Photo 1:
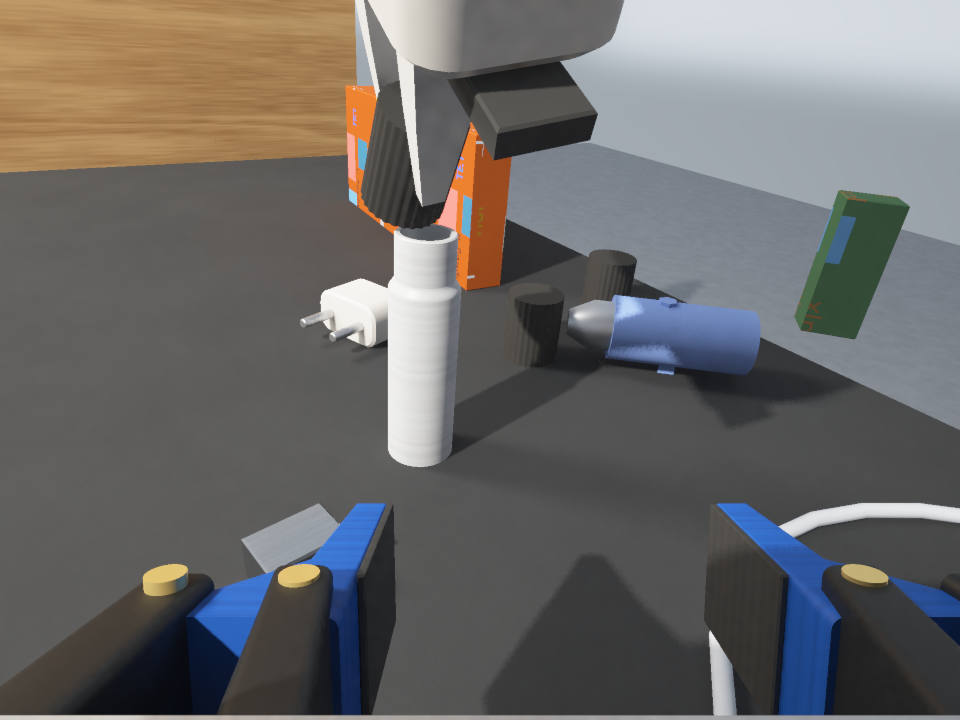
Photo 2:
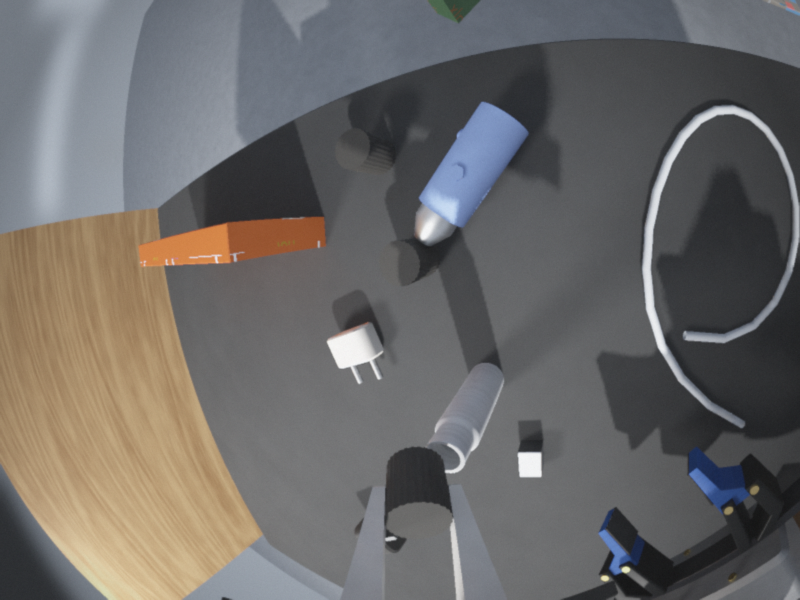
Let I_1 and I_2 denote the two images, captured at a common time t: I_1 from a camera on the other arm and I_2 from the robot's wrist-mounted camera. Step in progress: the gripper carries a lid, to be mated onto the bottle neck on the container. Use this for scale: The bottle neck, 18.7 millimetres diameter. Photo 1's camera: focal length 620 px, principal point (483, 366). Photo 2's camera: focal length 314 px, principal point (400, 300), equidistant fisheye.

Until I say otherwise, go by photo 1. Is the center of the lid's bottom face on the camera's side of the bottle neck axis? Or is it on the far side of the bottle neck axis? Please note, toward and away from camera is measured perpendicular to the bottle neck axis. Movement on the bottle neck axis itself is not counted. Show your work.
Photo 1: leading end at (402, 199), bottle neck at (426, 232)
Photo 2: leading end at (415, 467), bottle neck at (443, 457)
Let g be the gap along the axis, d the offset away from photo 1's camera, and s the offset to the right in photo 1
s ≈ -7.1 mm
In photo 1 it looks 9.2 mm out along the axis: 0.95 g + 0.3 d + 0.01 s = 9.2
In photo 2 it looks -8.5 mm across the axis (right is positive): -1.0 d + 0.08 s = -8.5
Solving: g = 7.3 mm, d = 7.9 mm
Answer: far side
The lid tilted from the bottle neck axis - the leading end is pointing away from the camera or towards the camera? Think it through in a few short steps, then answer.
If it were straight, the lid would be seen about 75° from end-on
It's seen about 50° from end-on
Its back end leans 75 - 50 = 25° towards the camera, so its leading end points away from the camera
Answer: away
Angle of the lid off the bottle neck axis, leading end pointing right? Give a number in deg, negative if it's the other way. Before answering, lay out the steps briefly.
Leading end at (402, 199)
10 mm back along its center line: (409, 172)
If it were straight, that would be at (403, 164)
The difference has a component of 6.7 px right
At about 3.54 px/mm, that's 6.7 / 3.54 = 1.9 mm
Its back end leans asin(1.9 / 10) = 11° that way, so its leading end points left
Answer: -11
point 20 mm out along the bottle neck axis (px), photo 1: (428, 161)
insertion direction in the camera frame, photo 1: [-0.07, 0.87, 0.49]
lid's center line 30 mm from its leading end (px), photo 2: (418, 521)
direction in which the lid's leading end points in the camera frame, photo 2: [0.00, -0.24, 0.97]
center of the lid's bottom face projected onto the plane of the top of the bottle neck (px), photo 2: (422, 457)
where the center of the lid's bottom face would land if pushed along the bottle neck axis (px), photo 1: (402, 223)
